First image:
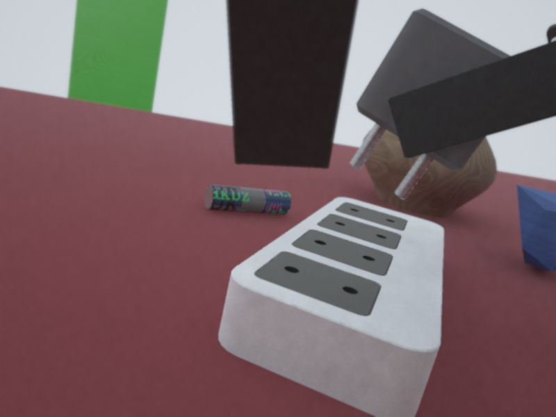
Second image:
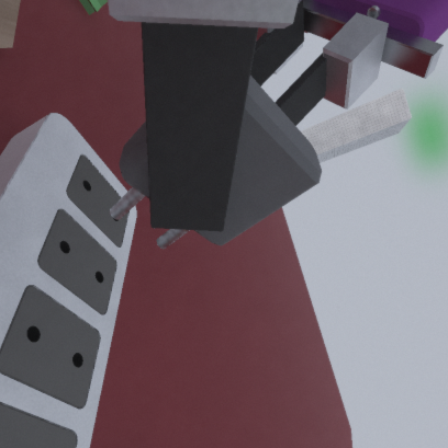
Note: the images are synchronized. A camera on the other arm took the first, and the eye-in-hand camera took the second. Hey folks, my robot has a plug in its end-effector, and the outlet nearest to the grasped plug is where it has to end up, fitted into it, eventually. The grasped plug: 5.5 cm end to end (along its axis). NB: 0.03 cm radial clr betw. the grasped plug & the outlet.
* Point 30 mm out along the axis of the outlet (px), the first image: (364, 173)

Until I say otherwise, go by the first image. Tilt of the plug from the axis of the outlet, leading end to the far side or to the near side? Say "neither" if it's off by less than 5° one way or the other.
neither

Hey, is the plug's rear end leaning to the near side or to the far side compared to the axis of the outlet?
Near side
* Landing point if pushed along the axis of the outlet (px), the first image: (356, 254)

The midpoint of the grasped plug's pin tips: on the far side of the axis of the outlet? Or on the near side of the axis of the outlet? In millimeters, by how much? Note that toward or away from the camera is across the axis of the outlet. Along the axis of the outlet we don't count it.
Near side, 0.9 mm
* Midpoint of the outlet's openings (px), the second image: (83, 262)
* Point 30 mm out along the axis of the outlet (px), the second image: (150, 238)
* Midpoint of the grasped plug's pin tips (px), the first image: (376, 181)

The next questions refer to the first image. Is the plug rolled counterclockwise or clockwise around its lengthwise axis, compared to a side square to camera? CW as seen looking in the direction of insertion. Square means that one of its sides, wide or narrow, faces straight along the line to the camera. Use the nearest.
Clockwise
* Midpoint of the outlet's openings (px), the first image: (344, 250)
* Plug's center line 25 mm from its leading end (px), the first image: (417, 120)
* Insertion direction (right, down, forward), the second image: [-0.87, 0.27, 0.42]
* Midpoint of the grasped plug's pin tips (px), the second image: (138, 230)
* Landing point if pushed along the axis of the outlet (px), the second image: (74, 254)
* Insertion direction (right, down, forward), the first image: [-0.21, 0.94, 0.25]

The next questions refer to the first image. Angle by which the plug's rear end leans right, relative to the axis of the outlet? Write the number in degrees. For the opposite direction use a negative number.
+18
